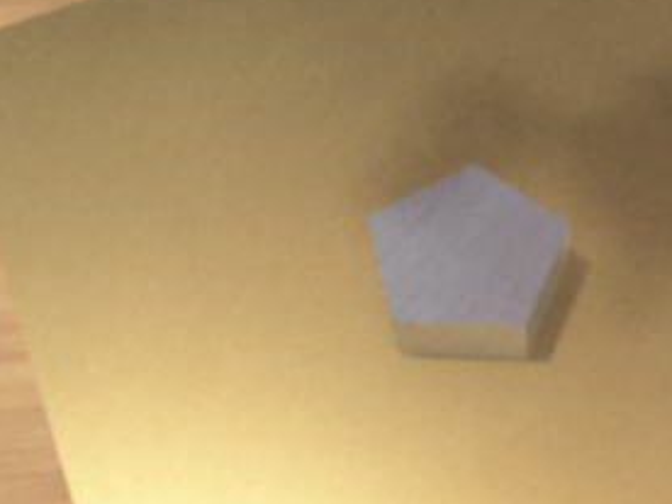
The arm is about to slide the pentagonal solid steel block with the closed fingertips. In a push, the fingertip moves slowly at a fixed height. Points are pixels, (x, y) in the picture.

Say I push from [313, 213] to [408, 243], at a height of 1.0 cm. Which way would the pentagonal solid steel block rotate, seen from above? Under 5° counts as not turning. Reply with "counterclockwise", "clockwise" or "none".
none

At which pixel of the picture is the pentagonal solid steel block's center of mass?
[467, 265]

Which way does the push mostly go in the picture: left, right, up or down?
right
